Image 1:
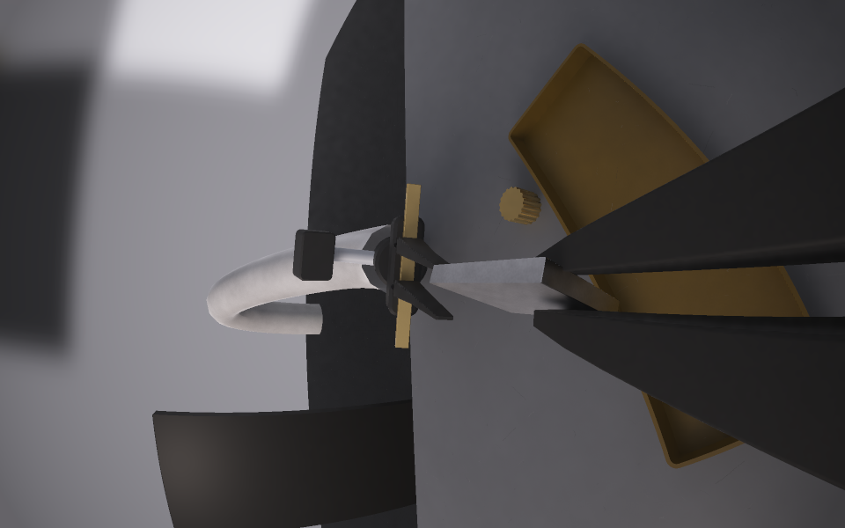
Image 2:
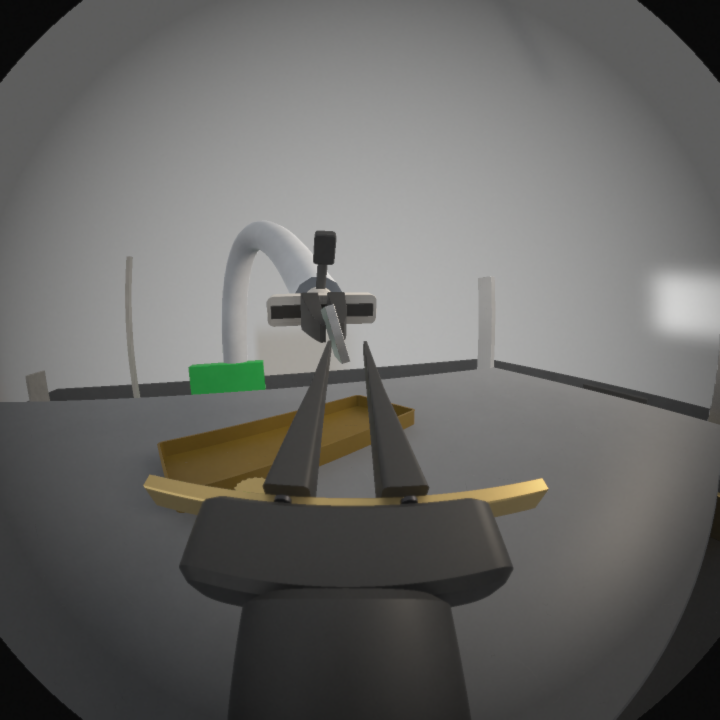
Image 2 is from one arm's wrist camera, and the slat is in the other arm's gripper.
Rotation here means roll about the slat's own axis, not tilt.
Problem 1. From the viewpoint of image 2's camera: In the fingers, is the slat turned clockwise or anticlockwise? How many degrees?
15° anticlockwise

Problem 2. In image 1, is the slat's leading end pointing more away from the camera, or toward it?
Away

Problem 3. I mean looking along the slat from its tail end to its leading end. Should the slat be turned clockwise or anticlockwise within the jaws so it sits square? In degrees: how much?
15° anticlockwise
